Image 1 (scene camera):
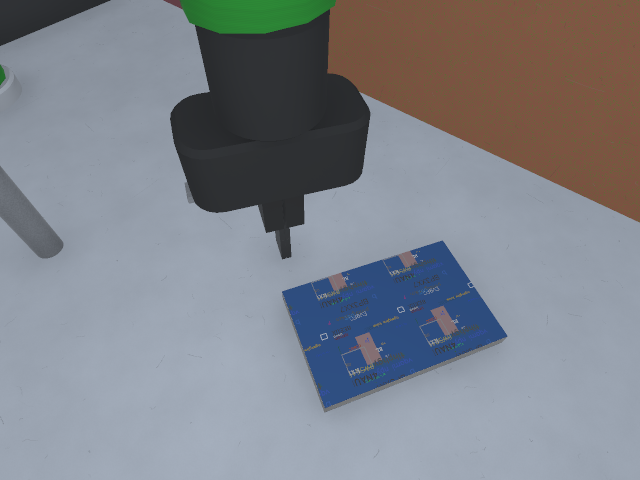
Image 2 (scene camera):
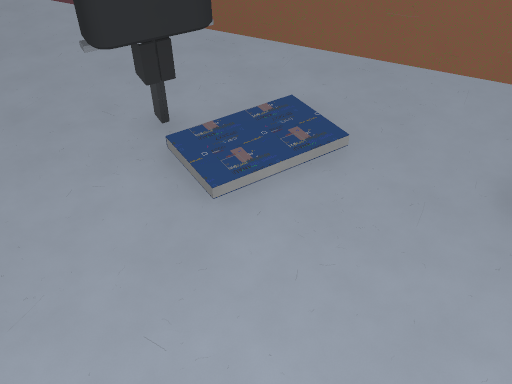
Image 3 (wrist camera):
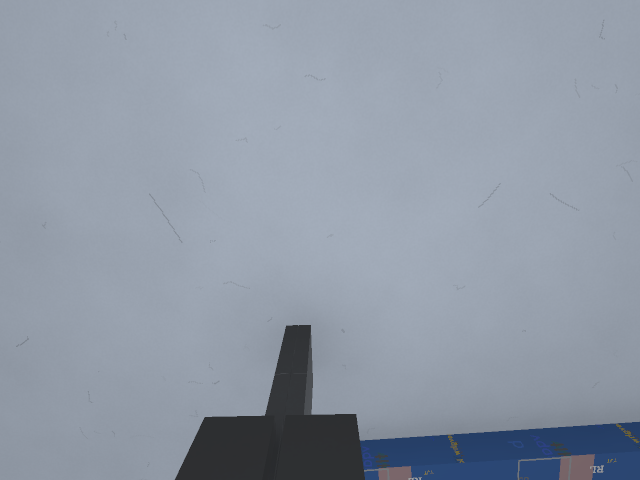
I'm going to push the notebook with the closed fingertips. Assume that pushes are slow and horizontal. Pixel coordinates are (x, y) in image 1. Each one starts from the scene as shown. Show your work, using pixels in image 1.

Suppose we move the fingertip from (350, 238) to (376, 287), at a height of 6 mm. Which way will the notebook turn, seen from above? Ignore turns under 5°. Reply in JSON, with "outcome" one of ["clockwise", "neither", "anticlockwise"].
Center of mass: (390, 316)
Looking along the push, its line passes 1 mm left of the center of mass.
That leaves almost no lever to turn it.
Answer: {"outcome": "neither"}

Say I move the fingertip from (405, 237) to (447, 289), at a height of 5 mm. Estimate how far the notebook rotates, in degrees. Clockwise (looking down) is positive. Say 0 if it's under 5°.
Center of mass: (390, 316)
Looking along the push, its line passes 57 mm left of the center of mass.
Pushing on the left turns it clockwise.
Answer: 27

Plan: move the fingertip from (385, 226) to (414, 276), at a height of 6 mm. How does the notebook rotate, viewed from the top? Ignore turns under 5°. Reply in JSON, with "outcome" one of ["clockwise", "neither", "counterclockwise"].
Center of mass: (390, 316)
Looking along the push, its line passes 36 mm left of the center of mass.
Pushing on the left turns it clockwise.
Answer: {"outcome": "clockwise"}
